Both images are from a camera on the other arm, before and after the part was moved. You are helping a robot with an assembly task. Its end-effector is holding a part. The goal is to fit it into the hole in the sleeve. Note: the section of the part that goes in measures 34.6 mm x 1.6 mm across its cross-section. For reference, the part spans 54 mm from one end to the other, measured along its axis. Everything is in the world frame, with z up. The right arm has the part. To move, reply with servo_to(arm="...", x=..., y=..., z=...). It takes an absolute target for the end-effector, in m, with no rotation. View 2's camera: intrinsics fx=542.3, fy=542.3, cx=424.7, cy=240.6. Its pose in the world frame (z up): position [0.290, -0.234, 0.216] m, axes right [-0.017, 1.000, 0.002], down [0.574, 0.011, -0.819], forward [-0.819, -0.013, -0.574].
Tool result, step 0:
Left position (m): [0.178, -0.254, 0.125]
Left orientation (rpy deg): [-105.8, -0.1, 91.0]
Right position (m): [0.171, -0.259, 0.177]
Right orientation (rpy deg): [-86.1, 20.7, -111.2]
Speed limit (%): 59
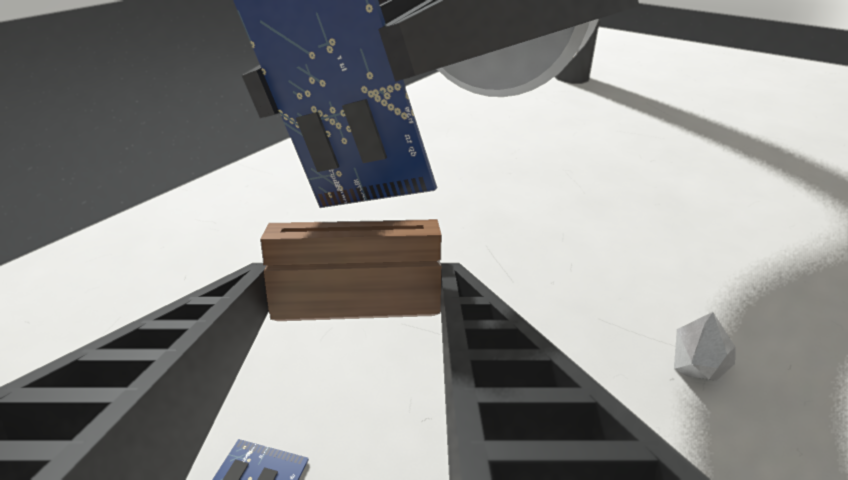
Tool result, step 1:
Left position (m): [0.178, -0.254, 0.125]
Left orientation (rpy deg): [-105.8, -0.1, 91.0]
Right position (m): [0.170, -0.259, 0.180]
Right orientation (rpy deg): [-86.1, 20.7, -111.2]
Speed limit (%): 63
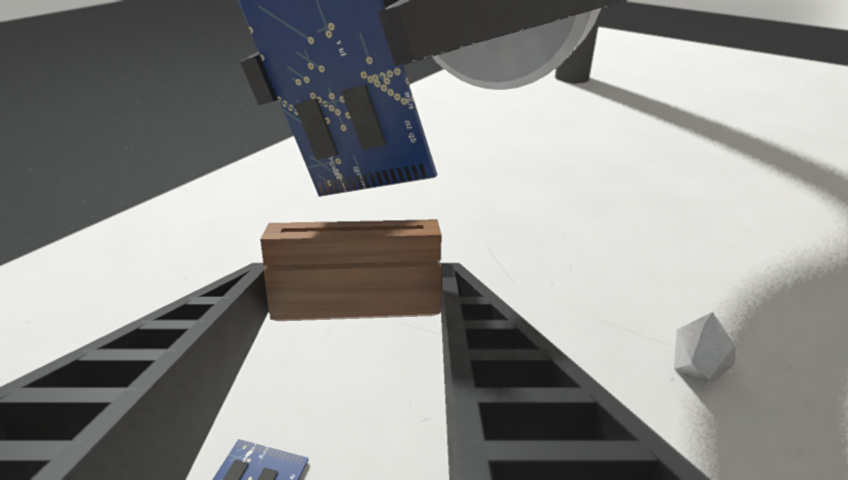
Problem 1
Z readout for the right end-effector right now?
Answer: 0.180

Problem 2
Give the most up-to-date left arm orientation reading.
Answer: [-105.8, -0.1, 91.0]
